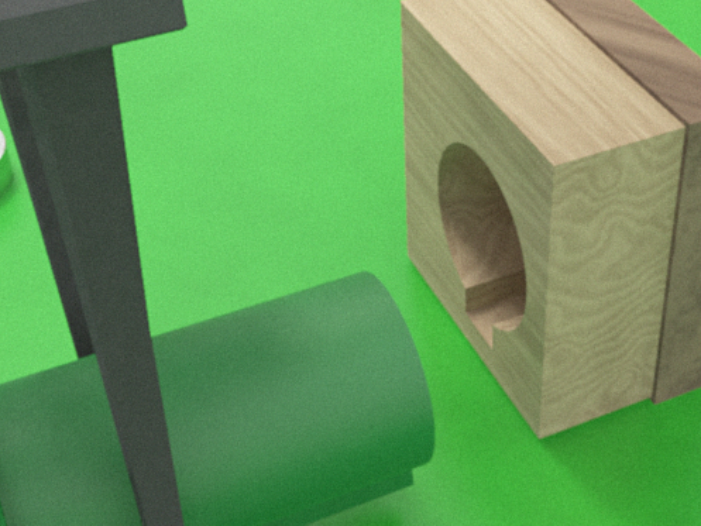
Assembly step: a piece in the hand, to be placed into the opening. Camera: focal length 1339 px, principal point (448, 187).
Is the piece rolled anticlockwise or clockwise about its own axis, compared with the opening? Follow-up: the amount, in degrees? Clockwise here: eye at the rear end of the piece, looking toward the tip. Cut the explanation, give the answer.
9° anticlockwise
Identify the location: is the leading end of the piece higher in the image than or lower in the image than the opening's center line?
Lower
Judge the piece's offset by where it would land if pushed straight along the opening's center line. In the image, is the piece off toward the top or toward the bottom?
Bottom
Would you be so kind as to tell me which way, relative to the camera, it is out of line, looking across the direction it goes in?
Toward the camera
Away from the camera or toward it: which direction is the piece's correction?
Away from the camera.
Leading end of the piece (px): (392, 367)
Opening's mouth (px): (479, 237)
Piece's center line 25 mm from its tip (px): (256, 413)
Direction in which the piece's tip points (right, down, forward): [0.90, -0.26, 0.35]
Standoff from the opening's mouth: 29.3 mm
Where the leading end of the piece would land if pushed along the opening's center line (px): (539, 317)
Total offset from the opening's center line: 24.0 mm
